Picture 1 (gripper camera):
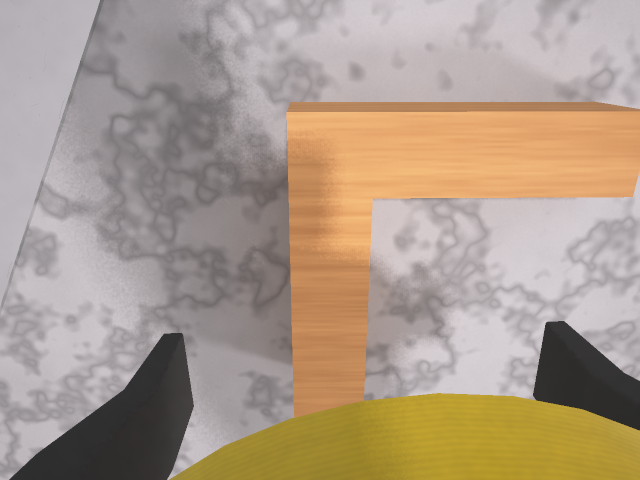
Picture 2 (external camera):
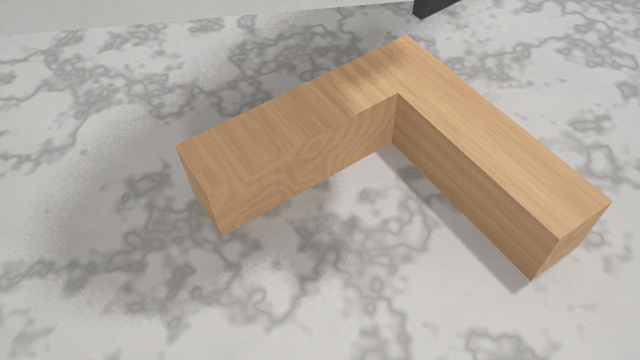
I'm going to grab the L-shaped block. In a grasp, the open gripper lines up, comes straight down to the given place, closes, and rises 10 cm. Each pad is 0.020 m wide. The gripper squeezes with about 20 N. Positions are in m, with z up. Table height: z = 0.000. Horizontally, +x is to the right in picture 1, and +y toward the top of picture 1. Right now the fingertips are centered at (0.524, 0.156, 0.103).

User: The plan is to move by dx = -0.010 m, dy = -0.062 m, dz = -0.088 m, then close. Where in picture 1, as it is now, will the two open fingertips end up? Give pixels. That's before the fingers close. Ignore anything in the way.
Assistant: (227, 364) and (402, 358)

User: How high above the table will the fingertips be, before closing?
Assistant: 0.015 m

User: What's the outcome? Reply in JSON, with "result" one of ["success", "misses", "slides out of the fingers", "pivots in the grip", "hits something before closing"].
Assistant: {"result": "success"}
